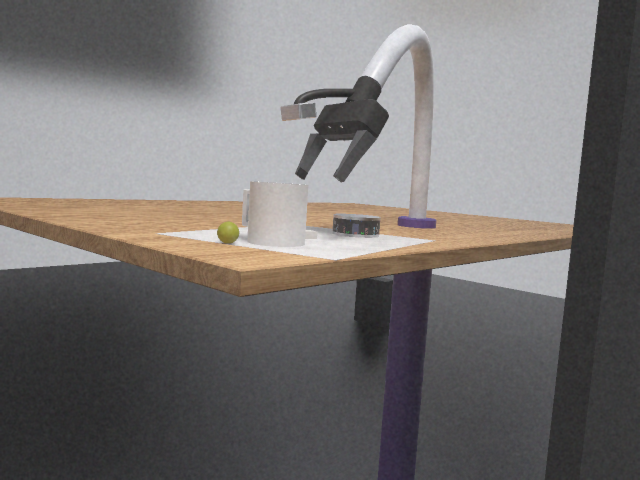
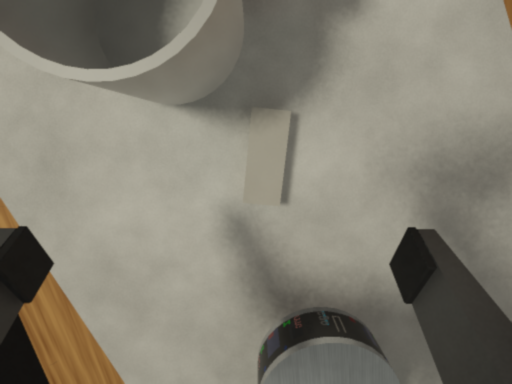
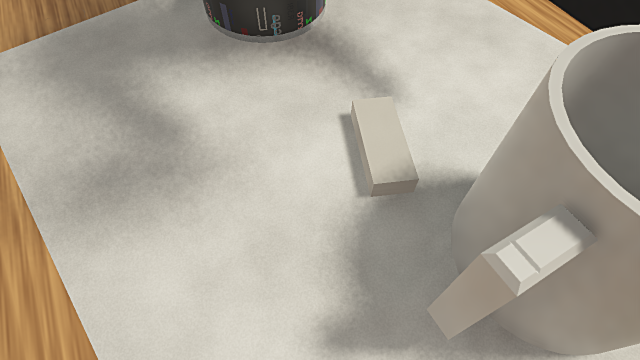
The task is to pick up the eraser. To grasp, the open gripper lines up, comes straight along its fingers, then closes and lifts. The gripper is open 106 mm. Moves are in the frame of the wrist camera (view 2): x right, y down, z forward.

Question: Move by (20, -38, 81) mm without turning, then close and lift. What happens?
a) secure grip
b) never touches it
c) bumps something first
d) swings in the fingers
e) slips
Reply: a

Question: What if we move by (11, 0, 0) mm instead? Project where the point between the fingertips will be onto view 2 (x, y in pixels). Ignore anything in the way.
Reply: (256, 245)

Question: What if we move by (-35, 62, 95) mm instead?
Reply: (182, 319)
